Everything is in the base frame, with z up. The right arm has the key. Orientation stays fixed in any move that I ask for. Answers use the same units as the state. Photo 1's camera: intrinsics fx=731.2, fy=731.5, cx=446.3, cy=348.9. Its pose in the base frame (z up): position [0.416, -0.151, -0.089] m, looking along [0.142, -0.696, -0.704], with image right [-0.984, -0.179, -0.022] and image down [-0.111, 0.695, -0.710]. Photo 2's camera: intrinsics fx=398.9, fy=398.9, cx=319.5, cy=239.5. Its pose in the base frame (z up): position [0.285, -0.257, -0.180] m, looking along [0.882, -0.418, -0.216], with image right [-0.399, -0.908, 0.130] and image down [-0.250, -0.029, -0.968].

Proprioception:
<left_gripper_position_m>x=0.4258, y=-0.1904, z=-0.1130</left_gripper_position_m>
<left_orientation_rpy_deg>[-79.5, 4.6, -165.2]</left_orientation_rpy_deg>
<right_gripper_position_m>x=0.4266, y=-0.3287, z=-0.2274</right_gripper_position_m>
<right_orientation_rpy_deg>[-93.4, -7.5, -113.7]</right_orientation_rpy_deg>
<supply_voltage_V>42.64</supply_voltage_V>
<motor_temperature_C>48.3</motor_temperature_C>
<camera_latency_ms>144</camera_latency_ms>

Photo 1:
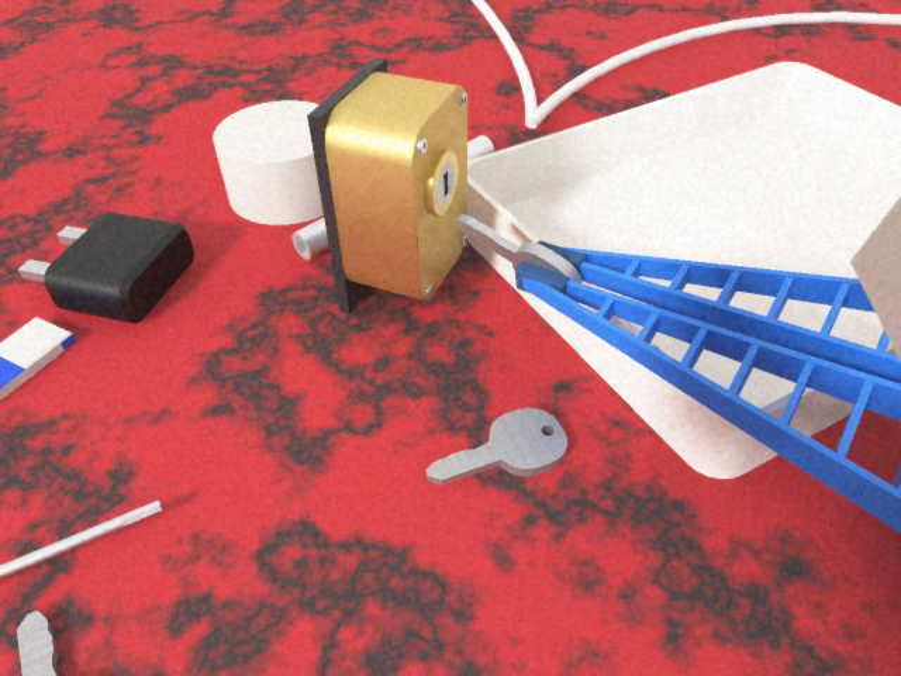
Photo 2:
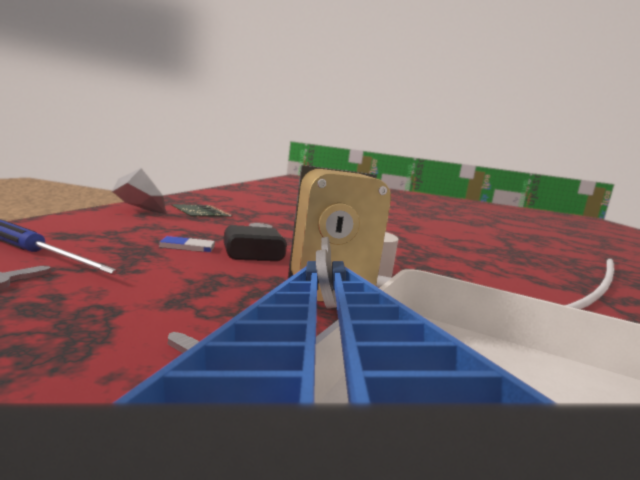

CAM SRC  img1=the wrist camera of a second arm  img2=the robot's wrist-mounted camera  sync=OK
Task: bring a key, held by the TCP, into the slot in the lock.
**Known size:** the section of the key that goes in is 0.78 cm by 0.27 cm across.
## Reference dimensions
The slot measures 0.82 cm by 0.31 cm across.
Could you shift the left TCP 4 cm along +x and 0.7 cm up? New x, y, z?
x=0.4658, y=-0.1904, z=-0.1060
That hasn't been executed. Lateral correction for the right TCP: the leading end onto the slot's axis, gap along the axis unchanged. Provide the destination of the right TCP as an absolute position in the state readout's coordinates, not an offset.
x=0.4249, y=-0.3360, z=-0.2211
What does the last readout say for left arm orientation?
[-79.5, 4.6, -165.2]
